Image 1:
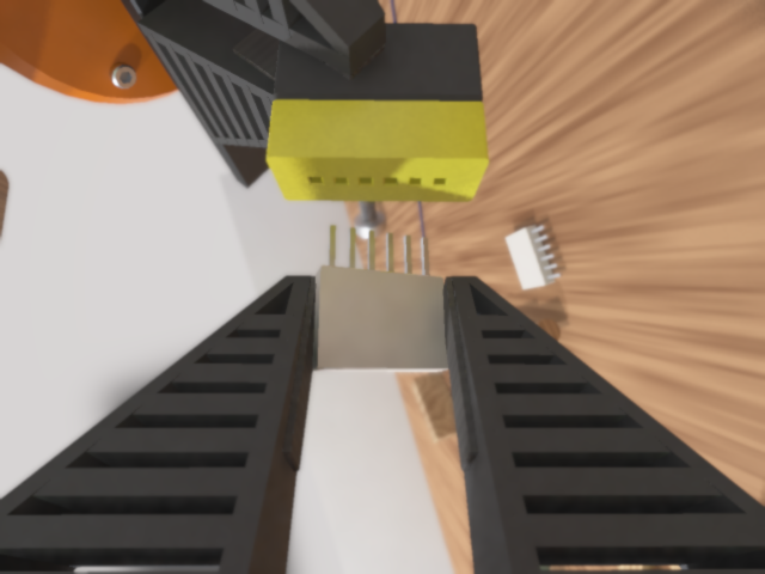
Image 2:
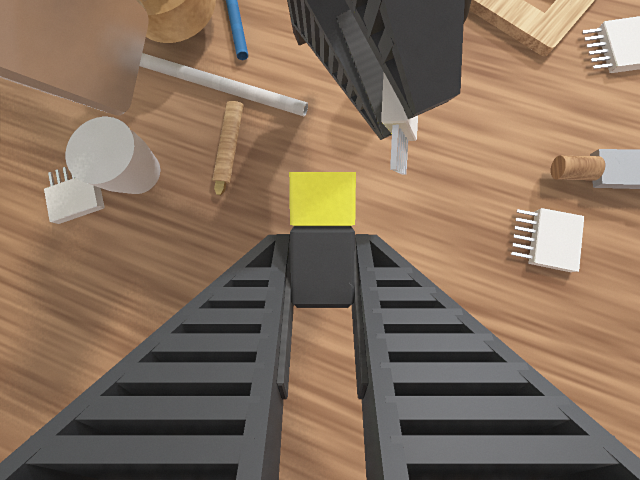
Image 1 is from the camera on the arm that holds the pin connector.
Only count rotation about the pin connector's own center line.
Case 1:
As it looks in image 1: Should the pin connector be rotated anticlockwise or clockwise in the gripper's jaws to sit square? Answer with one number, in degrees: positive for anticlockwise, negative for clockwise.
20

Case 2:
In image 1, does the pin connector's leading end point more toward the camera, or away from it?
Away

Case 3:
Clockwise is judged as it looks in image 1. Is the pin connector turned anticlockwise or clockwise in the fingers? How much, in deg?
20° clockwise
